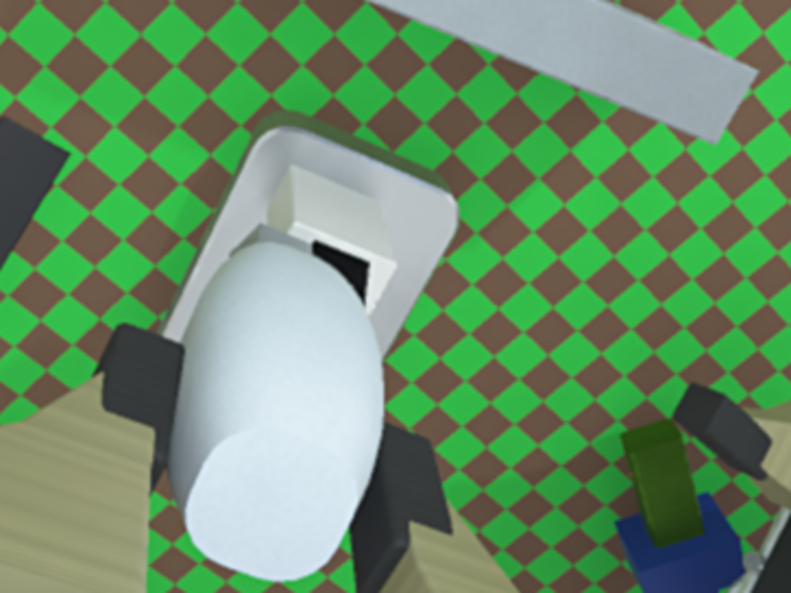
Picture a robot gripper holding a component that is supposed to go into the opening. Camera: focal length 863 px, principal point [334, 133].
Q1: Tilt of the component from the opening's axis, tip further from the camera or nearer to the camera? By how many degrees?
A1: further, 8°
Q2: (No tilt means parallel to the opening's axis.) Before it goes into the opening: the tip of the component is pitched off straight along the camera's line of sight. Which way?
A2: Away from the lens
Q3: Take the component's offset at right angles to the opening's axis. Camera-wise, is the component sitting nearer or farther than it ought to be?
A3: nearer
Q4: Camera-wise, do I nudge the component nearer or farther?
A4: farther
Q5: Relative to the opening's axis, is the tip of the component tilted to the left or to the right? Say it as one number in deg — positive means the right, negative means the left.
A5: 0
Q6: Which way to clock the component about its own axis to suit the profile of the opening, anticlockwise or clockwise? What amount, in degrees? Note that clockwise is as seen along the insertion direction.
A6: clockwise, 1°
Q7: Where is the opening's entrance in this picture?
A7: [332, 271]
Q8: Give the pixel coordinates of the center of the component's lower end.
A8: [277, 250]
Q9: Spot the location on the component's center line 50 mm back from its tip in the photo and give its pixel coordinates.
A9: [274, 374]
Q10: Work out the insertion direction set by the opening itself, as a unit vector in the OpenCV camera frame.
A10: [-0.07, -0.33, 0.94]
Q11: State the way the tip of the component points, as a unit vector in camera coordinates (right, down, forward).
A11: [-0.06, -0.19, 0.98]
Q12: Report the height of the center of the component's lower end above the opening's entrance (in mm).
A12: 2.2 mm
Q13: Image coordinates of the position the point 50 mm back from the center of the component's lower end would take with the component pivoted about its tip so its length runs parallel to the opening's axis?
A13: [280, 423]
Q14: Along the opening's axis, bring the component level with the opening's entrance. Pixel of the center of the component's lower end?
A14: [277, 244]
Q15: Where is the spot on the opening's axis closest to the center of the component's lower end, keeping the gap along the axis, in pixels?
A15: [332, 277]
